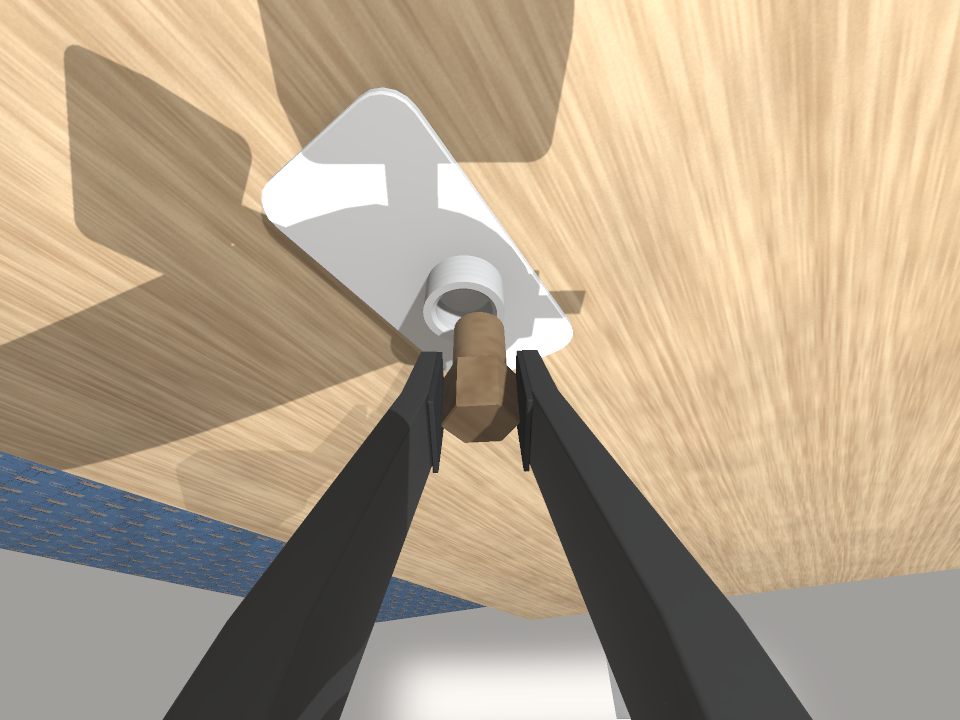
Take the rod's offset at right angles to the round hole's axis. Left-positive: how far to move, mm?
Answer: 5 mm
